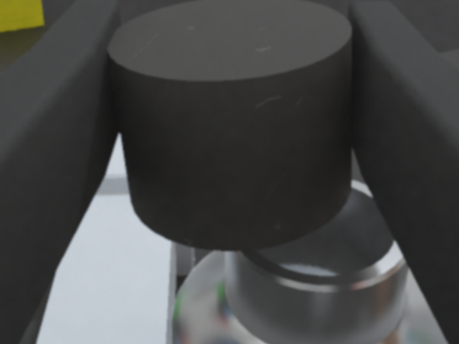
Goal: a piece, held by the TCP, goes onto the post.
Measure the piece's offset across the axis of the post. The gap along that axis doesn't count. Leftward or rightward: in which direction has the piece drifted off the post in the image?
Leftward
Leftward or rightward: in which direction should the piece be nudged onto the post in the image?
Rightward
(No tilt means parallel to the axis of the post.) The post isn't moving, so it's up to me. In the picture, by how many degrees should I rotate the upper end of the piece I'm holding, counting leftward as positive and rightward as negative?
-4°
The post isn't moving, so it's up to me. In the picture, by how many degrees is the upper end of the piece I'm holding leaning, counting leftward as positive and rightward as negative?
4°
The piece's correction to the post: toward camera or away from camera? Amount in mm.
Away from camera, 1.0 mm.
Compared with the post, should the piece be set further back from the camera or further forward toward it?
Further back
